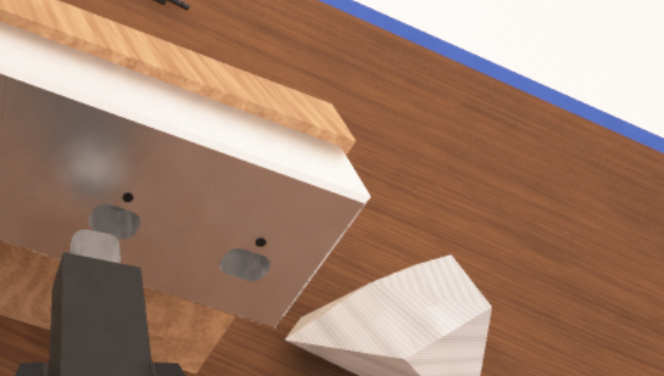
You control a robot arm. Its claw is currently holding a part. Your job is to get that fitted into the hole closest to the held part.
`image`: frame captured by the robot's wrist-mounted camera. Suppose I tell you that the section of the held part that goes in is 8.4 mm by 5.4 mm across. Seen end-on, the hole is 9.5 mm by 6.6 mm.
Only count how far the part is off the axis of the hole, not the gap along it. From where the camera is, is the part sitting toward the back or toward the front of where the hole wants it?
front
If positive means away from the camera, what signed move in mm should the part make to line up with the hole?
+2 mm
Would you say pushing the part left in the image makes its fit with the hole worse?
Yes
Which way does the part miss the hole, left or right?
left
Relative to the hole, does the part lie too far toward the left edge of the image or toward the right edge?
It lies too far toward the left edge.
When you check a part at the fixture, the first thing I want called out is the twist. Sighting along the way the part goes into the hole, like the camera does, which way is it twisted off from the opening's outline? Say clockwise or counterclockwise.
counterclockwise
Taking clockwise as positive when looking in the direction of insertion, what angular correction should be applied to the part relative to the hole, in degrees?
8°
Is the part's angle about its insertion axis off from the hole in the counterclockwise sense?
Yes.
